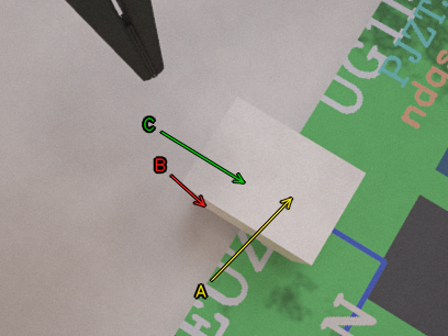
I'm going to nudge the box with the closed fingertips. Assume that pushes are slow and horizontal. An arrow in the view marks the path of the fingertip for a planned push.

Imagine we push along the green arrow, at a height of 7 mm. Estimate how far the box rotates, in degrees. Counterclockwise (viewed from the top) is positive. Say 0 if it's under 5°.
0
